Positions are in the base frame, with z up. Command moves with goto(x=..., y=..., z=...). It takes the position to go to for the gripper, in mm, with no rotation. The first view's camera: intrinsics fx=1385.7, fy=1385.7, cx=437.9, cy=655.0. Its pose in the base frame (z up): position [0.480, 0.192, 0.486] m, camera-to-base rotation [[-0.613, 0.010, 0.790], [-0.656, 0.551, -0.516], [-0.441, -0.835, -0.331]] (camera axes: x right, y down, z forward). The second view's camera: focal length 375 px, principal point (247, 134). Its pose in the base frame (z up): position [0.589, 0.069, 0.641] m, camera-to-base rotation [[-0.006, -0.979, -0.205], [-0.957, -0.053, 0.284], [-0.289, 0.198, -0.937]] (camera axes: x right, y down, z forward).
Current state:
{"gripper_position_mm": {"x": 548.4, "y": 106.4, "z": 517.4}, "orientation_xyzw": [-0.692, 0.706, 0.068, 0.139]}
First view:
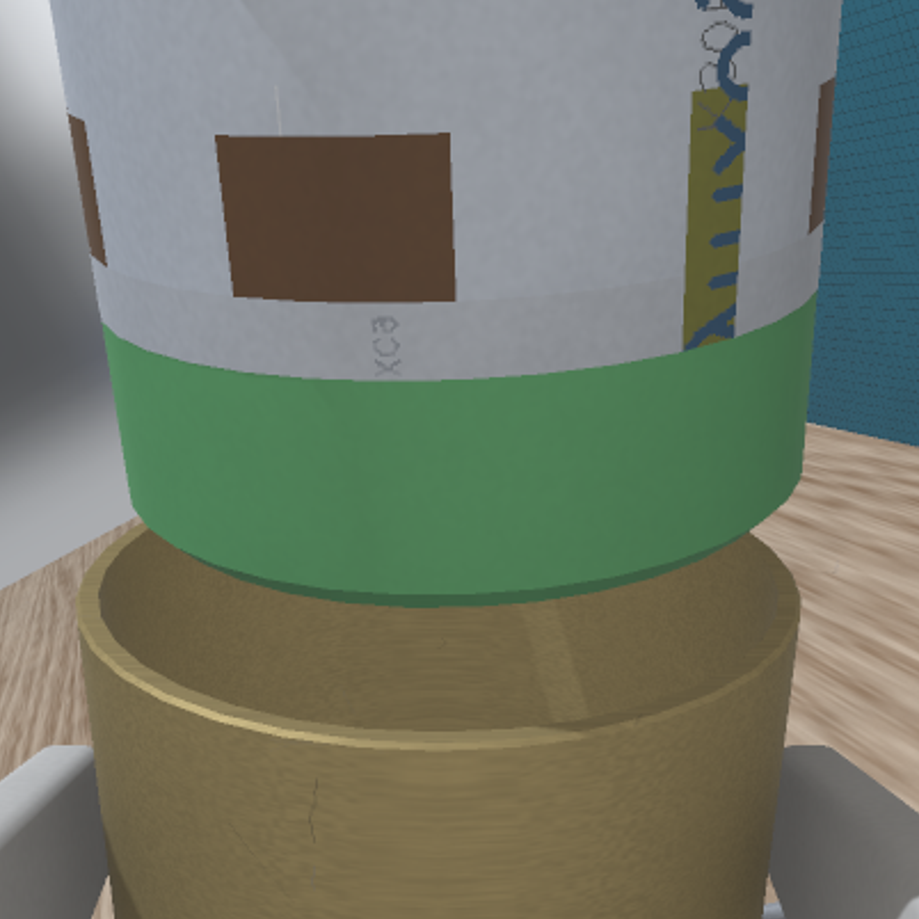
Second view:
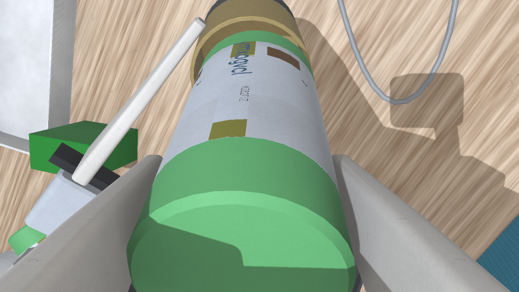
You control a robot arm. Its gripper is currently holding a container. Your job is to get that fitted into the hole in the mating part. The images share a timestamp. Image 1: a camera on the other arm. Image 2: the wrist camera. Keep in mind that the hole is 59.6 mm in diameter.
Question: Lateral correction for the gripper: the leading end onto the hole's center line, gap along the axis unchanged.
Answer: goto(x=548.9, y=108.8, z=518.3)
